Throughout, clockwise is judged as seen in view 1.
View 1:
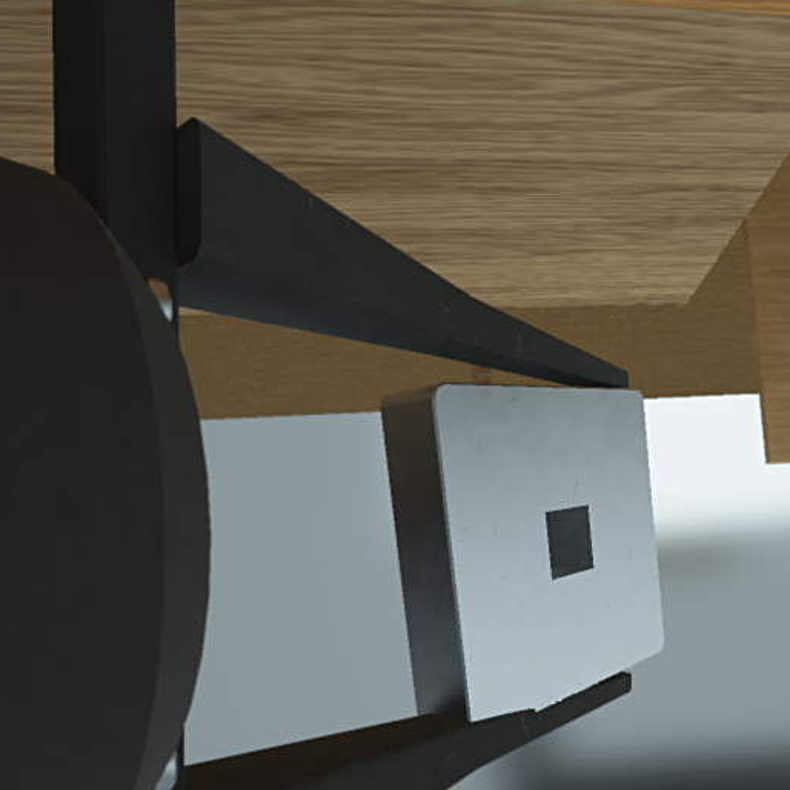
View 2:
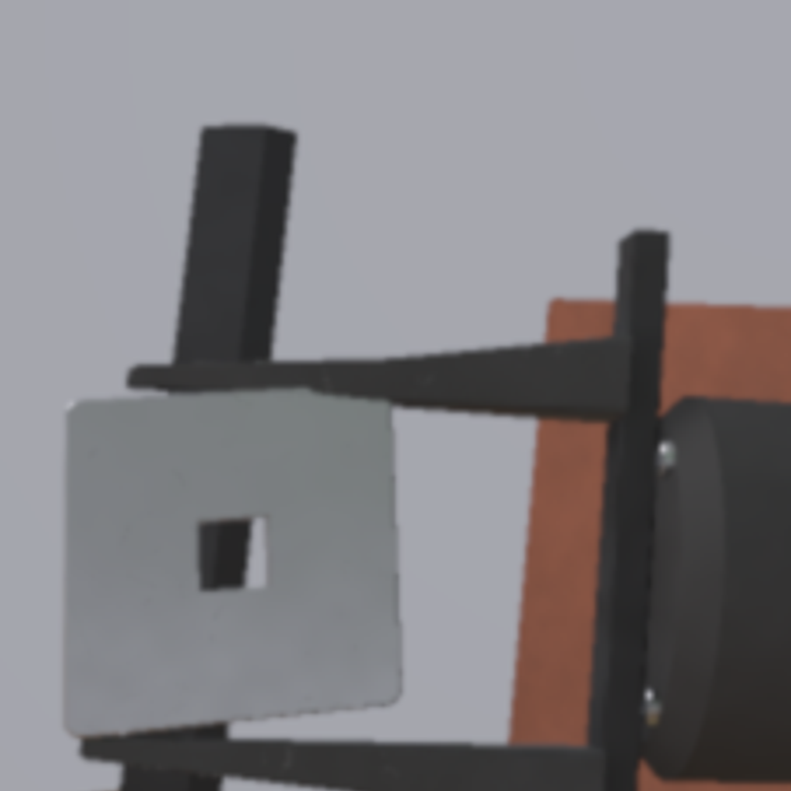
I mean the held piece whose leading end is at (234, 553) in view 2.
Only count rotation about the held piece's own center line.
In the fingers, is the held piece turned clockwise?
no
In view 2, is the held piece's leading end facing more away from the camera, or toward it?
toward
